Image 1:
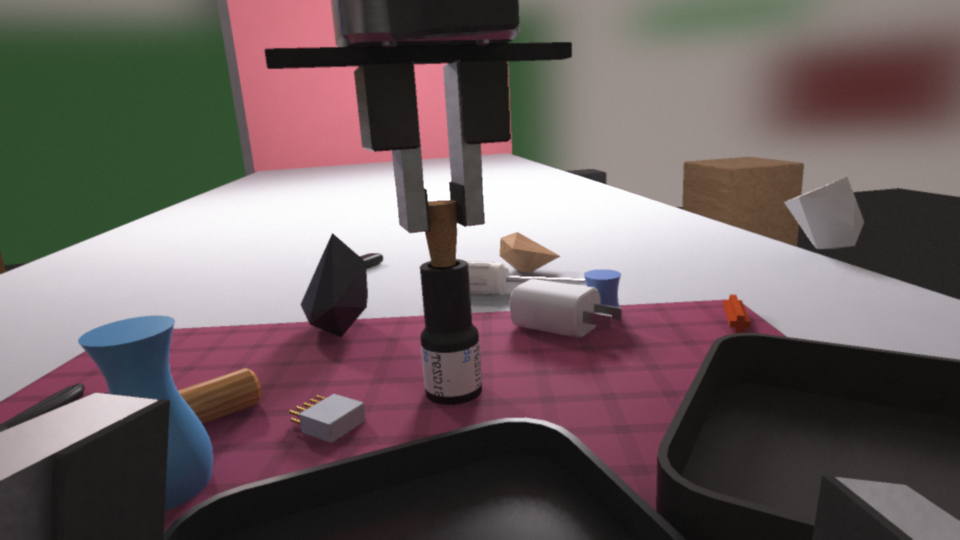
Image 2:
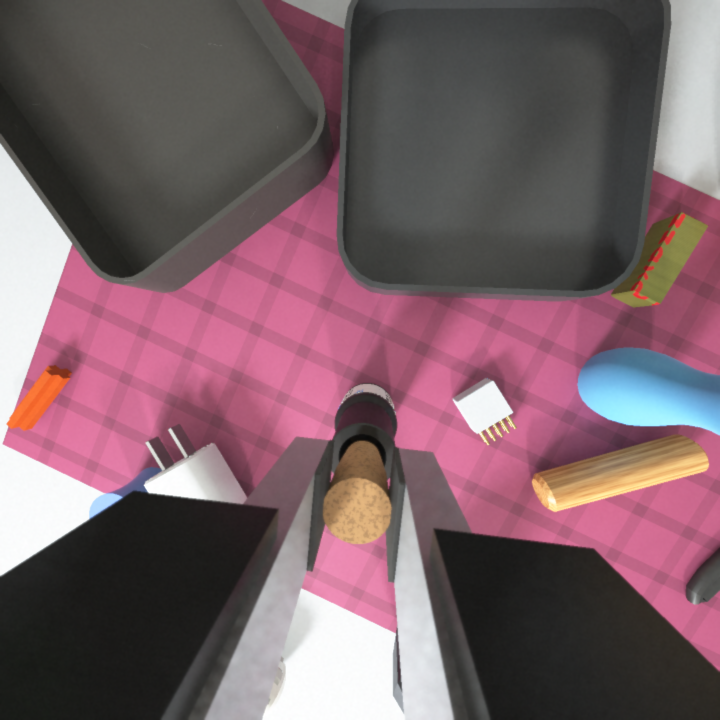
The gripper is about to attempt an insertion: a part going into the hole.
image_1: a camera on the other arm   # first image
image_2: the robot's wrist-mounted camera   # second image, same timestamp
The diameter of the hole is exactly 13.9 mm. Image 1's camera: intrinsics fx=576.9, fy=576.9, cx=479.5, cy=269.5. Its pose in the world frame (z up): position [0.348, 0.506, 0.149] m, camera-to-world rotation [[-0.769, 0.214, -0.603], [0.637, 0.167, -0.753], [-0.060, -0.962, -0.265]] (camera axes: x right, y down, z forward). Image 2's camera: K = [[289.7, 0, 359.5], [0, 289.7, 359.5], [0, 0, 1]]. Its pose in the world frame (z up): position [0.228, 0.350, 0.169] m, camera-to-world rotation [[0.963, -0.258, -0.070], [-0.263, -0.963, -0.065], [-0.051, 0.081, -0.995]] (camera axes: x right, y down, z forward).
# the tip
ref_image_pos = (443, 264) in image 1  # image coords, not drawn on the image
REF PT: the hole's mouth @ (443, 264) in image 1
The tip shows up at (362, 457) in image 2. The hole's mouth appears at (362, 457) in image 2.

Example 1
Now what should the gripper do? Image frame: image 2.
It's lined up and straight, so push it straight in.
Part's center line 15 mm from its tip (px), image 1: (440, 228)
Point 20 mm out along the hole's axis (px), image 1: (440, 216)
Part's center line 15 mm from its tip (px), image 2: (359, 484)
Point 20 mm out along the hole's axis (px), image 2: (358, 495)
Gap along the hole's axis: 0.2 mm
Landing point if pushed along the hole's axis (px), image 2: (362, 457)
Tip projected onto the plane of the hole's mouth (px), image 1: (443, 264)
